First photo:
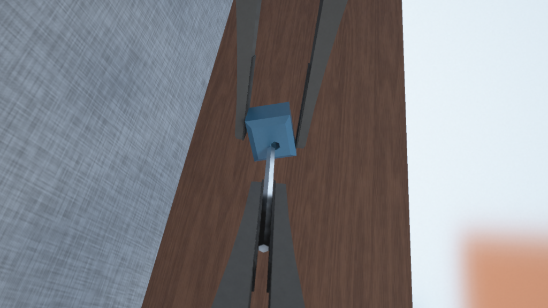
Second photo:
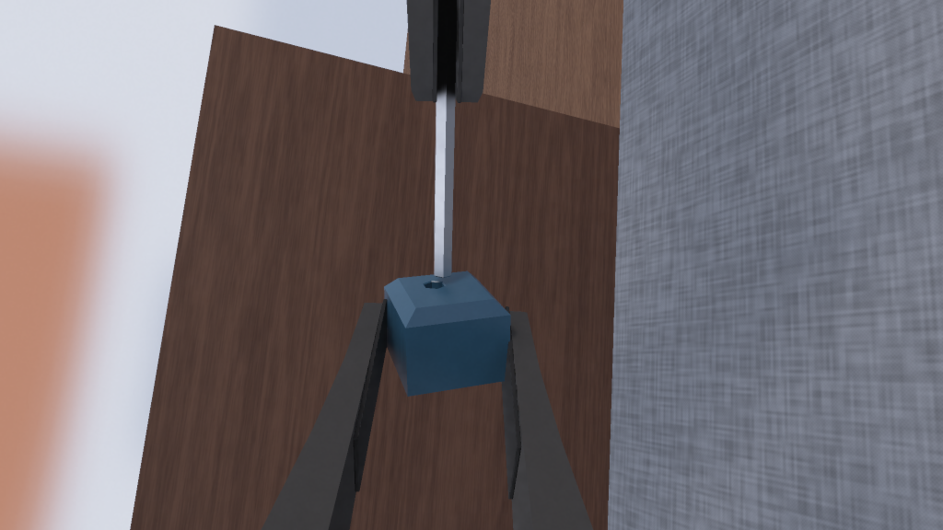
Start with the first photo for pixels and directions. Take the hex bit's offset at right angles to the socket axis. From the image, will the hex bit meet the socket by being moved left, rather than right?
No

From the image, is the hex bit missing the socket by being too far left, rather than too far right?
Yes

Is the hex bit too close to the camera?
No.

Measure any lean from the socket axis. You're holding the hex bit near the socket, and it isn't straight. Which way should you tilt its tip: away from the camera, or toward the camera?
toward
